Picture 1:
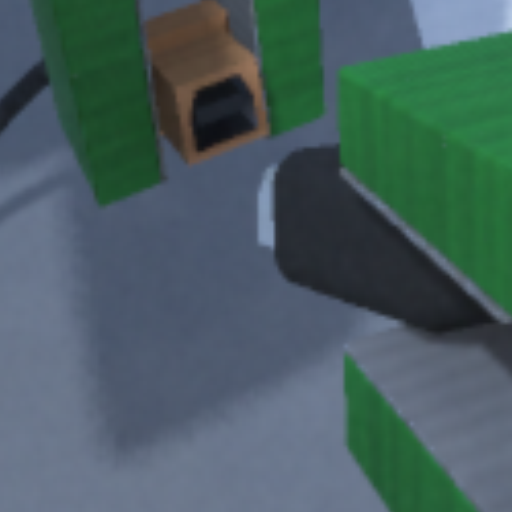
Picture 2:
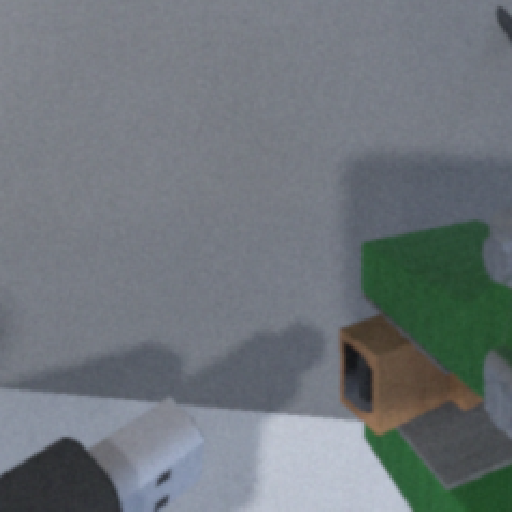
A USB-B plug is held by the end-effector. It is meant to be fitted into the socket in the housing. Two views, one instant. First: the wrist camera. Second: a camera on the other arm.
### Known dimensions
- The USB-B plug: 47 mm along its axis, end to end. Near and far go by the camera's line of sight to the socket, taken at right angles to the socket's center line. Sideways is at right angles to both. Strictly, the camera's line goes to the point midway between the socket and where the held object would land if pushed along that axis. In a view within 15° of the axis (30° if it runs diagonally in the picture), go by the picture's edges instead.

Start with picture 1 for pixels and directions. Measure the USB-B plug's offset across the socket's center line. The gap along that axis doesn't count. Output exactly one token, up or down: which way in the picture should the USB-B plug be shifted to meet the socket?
up
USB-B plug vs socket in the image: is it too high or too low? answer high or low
low
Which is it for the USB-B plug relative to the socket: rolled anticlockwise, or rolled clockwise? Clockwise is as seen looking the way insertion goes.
clockwise
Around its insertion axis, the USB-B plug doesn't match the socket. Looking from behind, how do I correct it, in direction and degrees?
Counter-clockwise by 15.6°
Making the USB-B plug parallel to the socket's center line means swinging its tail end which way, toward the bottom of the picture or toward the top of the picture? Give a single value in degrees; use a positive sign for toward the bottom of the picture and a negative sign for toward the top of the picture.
+16.7
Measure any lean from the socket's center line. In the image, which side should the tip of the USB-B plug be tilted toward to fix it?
Right
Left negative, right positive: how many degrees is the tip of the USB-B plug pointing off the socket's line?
-1.6°
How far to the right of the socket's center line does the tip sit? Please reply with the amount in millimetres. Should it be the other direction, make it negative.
0
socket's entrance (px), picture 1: (222, 111)
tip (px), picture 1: (290, 200)
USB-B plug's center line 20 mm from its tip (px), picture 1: (369, 217)
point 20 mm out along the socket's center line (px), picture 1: (279, 170)
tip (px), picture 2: (186, 440)
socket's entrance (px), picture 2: (358, 379)
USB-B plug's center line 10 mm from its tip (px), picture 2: (108, 495)
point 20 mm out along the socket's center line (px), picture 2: (224, 436)
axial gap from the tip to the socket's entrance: 24 mm
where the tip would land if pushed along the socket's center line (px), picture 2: (352, 371)
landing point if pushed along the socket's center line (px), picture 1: (220, 124)
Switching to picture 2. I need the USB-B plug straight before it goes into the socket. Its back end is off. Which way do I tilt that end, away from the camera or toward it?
Away from the camera.
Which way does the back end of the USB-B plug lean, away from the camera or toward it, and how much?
Toward the camera, 11.0 degrees.
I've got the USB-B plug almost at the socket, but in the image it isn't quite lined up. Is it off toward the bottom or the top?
top
